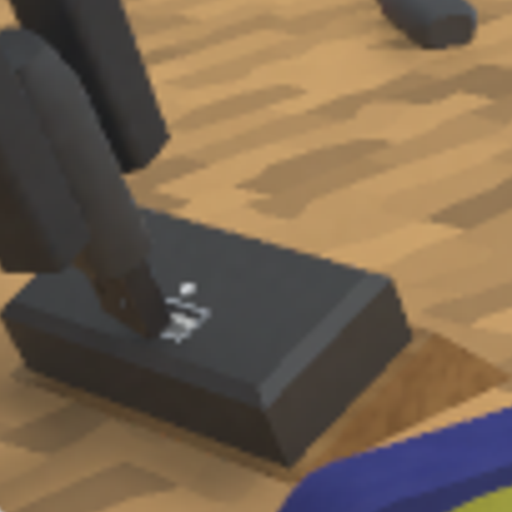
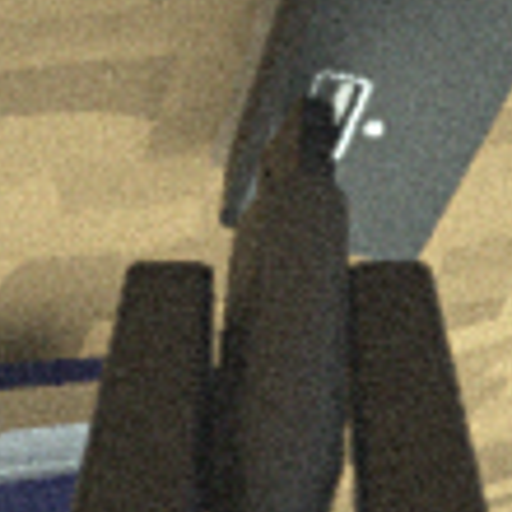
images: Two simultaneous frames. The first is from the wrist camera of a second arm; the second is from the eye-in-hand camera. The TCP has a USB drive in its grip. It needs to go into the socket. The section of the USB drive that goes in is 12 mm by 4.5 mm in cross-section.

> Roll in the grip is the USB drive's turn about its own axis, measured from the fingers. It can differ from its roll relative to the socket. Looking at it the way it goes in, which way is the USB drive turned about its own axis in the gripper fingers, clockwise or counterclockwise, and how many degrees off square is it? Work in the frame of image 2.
24° clockwise

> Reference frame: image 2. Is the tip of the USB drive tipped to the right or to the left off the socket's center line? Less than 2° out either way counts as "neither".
neither

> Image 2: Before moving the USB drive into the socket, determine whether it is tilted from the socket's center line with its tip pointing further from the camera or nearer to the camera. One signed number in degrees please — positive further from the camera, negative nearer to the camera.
0

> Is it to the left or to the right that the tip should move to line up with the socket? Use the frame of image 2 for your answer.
Right

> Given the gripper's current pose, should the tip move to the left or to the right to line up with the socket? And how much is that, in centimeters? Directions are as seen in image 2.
Right, 0.36 cm

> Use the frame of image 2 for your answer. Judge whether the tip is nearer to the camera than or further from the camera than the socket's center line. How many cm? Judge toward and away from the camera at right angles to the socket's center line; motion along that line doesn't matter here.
Nearer, 0.06 cm

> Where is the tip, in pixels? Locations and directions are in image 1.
(139, 317)

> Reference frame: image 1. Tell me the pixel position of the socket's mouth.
(162, 315)

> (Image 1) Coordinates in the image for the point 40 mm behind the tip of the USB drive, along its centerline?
(24, 77)

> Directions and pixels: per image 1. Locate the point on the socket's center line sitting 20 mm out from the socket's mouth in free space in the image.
(110, 201)

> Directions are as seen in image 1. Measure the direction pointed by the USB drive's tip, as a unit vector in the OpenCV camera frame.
[0.36, 0.58, 0.73]

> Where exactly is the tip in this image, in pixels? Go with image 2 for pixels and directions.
(297, 129)

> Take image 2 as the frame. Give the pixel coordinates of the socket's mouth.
(329, 116)

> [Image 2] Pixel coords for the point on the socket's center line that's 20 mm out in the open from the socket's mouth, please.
(325, 264)

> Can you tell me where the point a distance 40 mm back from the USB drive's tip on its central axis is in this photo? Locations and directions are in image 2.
(270, 495)

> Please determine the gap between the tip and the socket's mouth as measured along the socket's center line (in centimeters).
0.28 cm

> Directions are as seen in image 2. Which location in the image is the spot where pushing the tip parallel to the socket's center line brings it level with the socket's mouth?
(298, 111)

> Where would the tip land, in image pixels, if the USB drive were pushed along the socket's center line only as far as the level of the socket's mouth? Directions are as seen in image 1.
(146, 332)
